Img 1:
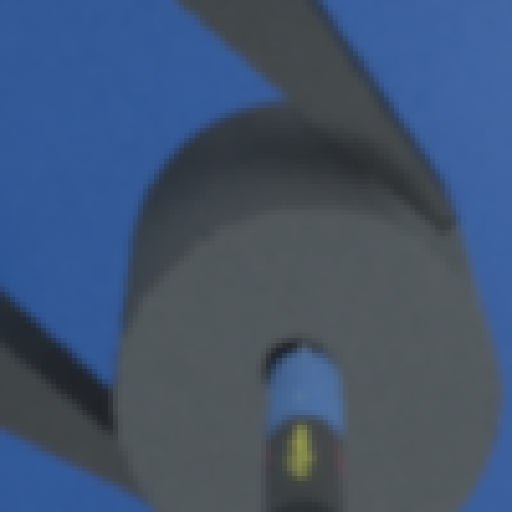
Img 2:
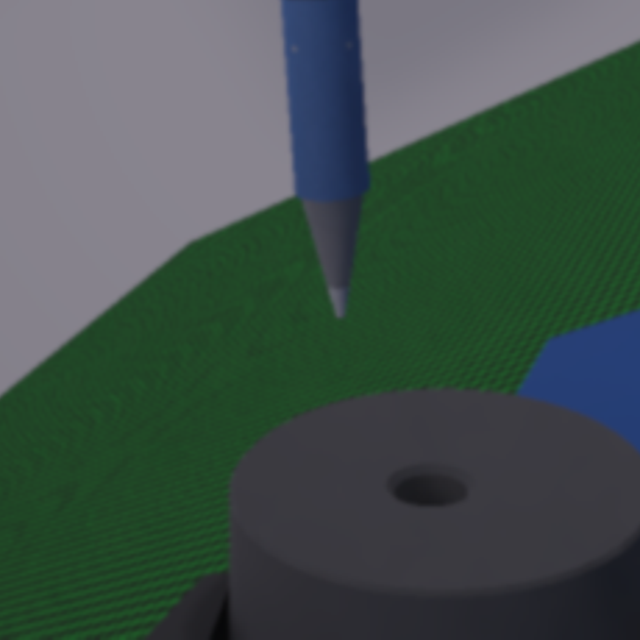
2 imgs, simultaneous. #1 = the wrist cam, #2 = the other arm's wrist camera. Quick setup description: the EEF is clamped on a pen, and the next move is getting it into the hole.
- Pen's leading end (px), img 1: (305, 349)
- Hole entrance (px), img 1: (297, 375)
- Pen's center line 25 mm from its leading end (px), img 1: (304, 410)
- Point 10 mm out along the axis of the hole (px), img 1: (299, 404)
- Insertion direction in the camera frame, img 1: [-0.01, -0.11, 0.99]
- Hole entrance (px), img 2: (431, 484)
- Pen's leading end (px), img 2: (340, 315)
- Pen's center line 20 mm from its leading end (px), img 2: (330, 158)
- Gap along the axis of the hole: 26.0 mm
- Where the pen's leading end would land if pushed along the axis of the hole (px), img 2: (341, 523)
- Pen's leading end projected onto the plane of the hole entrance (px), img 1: (299, 277)
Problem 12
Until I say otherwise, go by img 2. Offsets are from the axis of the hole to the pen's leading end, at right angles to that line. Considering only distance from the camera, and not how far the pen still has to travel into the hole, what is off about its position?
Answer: It is too close to the camera
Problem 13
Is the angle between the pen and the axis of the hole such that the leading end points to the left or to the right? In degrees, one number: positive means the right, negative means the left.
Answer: 3
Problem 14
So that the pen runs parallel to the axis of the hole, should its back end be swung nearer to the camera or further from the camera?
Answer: Further
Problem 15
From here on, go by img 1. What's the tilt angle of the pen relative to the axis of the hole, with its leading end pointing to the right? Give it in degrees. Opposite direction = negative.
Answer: 1
